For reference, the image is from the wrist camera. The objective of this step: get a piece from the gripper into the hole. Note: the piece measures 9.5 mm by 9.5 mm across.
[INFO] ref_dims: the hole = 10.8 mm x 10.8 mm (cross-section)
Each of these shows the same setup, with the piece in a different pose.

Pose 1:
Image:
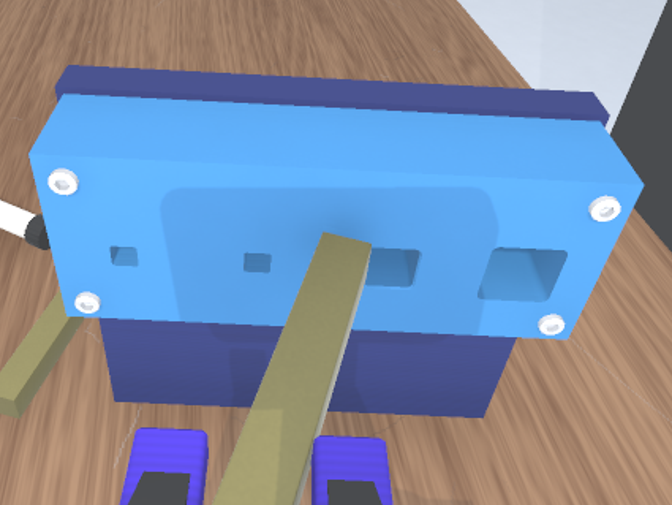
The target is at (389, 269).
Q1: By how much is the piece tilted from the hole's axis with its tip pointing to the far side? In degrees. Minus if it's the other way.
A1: 5

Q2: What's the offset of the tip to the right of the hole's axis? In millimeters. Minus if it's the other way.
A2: -8.4

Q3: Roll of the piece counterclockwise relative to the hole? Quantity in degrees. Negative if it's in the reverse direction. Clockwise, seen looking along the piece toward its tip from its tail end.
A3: 0

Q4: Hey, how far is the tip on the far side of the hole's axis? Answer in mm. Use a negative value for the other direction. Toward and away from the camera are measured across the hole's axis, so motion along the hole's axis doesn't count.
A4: -9.2

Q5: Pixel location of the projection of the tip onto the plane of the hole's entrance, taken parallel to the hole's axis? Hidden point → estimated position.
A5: (343, 240)

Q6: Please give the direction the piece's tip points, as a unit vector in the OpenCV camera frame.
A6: [0.30, -0.54, 0.78]

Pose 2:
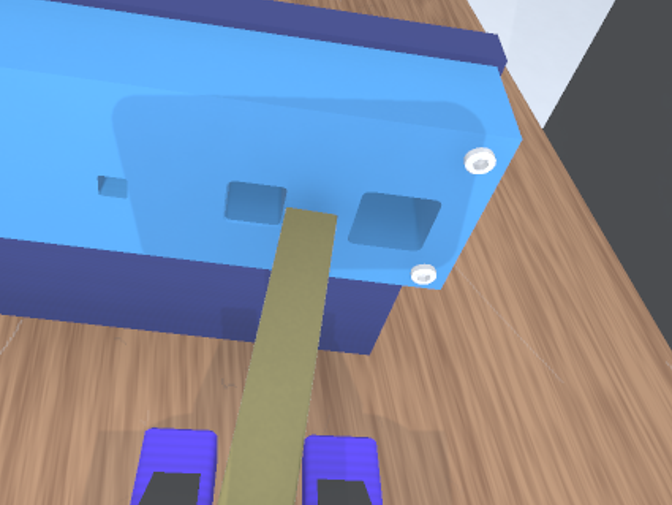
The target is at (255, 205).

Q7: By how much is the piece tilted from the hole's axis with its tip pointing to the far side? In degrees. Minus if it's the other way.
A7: 1

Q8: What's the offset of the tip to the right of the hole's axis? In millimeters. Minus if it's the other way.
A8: 10.5

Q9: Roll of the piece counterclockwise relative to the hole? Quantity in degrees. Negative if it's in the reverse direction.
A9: 6

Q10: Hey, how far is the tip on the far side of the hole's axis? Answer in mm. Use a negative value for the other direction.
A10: 1.3

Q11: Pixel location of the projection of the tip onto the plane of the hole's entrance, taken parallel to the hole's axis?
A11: (310, 212)

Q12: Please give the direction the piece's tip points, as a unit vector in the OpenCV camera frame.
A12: [0.17, -0.67, 0.73]

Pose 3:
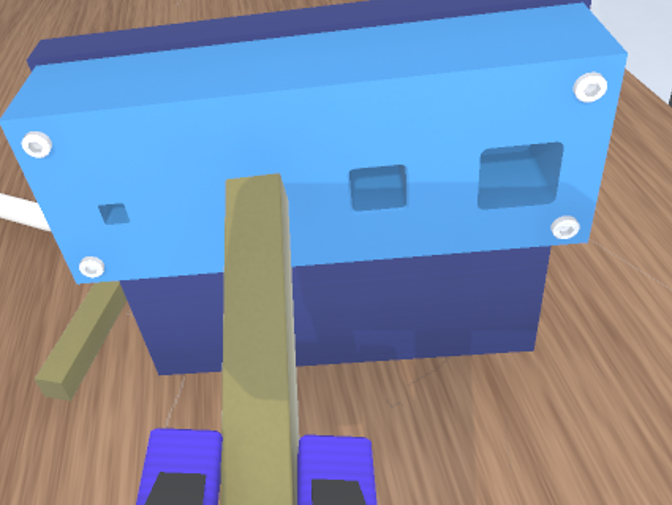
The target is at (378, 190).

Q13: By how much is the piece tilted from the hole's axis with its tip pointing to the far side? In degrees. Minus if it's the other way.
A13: -19

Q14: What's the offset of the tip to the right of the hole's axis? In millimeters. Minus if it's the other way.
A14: -22.3

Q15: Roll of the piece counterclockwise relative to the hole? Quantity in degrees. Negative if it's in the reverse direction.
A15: 2

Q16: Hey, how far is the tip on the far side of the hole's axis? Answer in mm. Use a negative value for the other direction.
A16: -9.7

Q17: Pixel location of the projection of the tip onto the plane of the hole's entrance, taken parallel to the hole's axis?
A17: (260, 155)

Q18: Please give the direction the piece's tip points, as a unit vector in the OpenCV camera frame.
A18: [-0.04, -0.83, 0.56]

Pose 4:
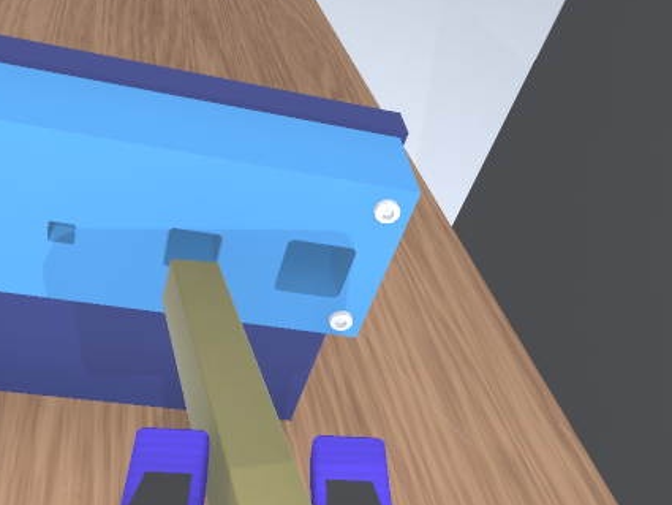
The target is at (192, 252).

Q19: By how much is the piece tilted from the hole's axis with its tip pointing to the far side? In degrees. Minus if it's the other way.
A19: 11

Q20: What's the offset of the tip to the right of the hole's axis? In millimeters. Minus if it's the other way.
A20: 0.2

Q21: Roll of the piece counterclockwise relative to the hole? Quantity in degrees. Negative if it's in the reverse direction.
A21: -4

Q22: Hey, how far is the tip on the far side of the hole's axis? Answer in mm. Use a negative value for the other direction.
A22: -2.4

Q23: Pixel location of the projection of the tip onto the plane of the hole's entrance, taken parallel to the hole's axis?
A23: (193, 243)

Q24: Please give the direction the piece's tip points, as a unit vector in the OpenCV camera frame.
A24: [-0.30, -0.41, 0.86]

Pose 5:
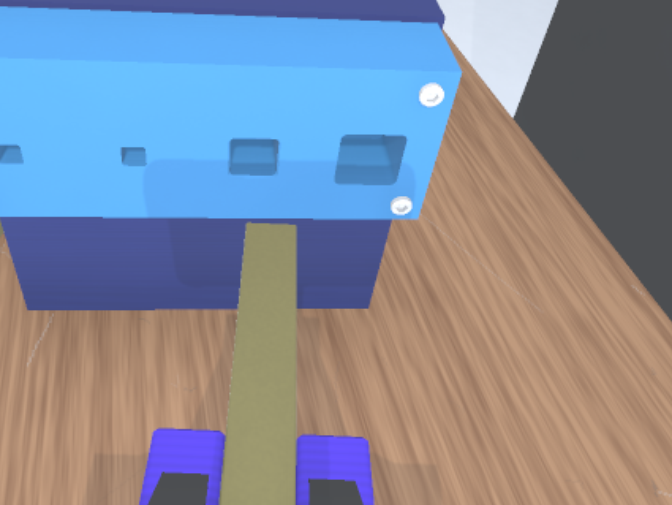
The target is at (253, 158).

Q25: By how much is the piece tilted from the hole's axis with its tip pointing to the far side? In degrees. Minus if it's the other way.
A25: 4

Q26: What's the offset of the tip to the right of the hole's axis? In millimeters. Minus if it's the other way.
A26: 2.6

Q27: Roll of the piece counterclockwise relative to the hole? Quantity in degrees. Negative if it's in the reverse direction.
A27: 2

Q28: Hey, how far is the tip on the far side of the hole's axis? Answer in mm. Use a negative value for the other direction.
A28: -2.8

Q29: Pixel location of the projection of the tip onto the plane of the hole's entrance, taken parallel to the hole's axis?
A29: (264, 148)

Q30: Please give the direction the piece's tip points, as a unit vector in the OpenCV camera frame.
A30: [0.02, -0.60, 0.80]

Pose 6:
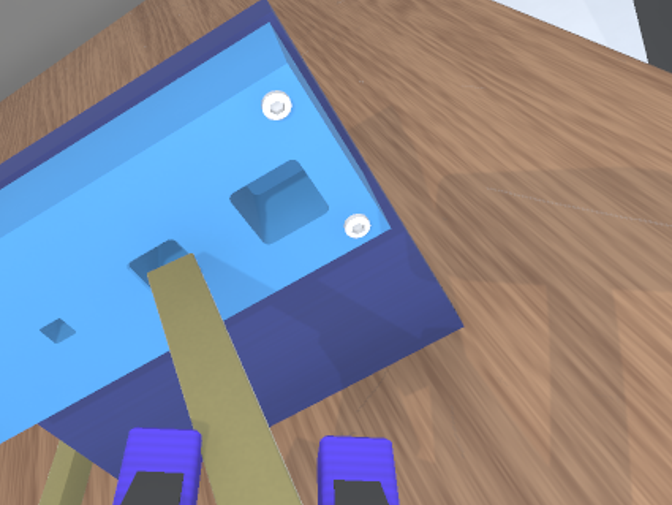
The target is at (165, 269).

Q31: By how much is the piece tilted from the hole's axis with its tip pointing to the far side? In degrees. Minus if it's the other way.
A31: 6

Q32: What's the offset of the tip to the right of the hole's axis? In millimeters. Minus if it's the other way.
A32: 2.3

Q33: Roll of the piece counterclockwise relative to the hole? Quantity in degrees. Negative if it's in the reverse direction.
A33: -15

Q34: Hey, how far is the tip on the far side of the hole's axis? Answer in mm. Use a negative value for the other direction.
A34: -1.2

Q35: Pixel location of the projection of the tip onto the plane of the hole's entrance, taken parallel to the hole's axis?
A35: (177, 264)

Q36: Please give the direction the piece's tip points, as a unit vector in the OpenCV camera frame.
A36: [-0.35, -0.42, 0.84]

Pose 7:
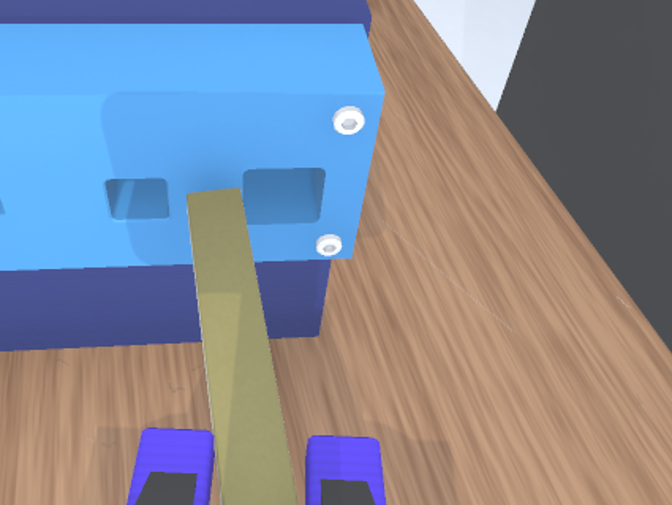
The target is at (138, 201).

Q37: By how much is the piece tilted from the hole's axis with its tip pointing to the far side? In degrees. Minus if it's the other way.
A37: -6

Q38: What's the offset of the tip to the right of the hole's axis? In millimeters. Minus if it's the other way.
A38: 13.6

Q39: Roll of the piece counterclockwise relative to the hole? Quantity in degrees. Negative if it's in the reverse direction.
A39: 0

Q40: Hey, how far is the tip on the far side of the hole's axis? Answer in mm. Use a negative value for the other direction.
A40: -3.5

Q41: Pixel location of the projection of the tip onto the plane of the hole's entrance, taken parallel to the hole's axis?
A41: (213, 190)

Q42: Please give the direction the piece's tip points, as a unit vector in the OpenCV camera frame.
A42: [-0.19, -0.76, 0.62]

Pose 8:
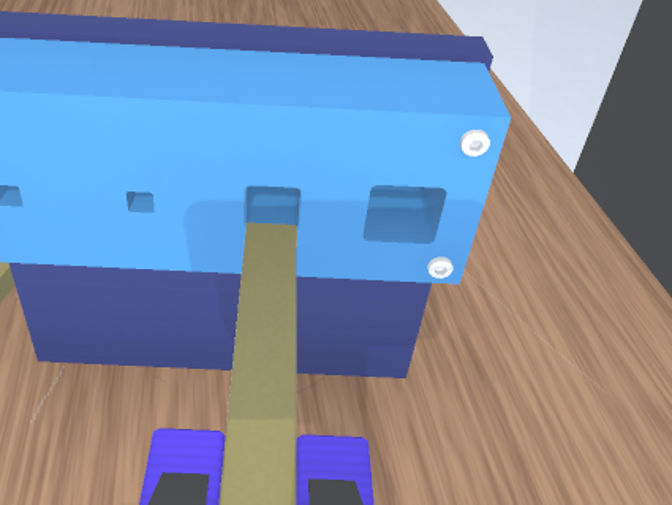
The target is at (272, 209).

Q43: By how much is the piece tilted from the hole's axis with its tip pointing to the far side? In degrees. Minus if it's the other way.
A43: 0

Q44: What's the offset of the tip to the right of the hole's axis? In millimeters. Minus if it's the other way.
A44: 0.0

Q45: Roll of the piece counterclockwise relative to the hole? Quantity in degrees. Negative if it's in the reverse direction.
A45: 0

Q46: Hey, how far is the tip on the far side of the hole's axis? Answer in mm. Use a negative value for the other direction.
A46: 0.0

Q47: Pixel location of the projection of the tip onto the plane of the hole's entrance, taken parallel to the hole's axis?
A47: (272, 209)

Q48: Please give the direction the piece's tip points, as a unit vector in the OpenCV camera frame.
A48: [0.02, -0.60, 0.80]
